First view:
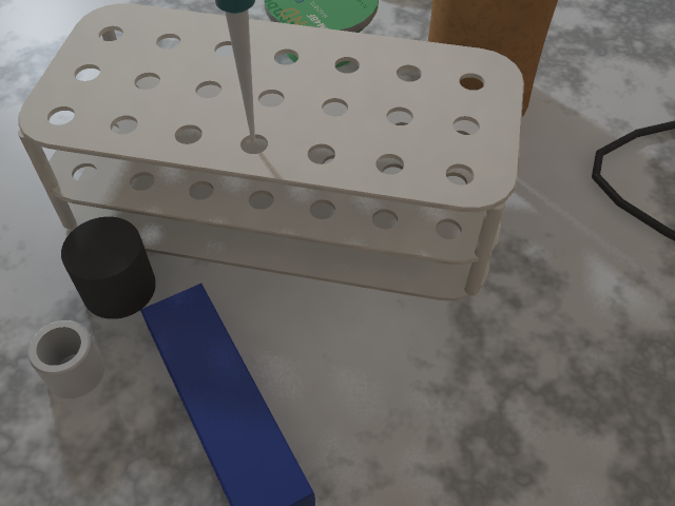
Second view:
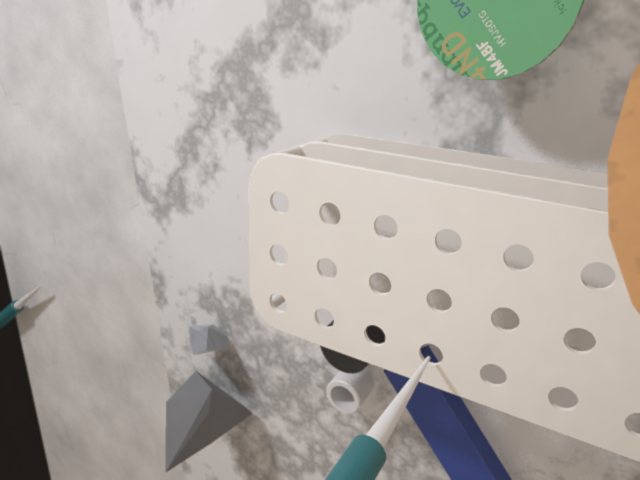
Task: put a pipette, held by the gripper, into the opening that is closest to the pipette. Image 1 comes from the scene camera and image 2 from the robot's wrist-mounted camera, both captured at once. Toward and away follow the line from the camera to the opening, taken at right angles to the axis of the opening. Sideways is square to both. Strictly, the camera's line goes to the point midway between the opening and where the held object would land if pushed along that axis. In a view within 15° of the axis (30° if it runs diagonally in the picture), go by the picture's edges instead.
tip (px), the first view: [253, 140]
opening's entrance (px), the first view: [254, 144]
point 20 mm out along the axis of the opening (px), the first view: [248, 95]
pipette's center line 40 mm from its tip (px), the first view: [239, 33]
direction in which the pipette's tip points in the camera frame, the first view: [0.00, 0.59, 0.81]
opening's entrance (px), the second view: [430, 354]
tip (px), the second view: [428, 357]
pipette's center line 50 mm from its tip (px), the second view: [369, 450]
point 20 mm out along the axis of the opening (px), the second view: [411, 385]
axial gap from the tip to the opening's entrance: 2 mm
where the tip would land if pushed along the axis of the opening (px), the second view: [430, 355]
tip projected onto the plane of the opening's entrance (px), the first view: [253, 144]
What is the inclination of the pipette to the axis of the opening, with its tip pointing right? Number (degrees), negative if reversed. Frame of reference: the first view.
0
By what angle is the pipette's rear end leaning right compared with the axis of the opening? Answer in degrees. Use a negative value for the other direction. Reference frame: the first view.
0
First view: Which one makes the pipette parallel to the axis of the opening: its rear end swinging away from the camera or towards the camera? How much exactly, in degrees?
0°
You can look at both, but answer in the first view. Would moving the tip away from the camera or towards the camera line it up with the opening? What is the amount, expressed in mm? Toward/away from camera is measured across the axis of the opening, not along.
0 mm
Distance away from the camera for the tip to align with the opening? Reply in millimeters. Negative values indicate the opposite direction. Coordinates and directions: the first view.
0
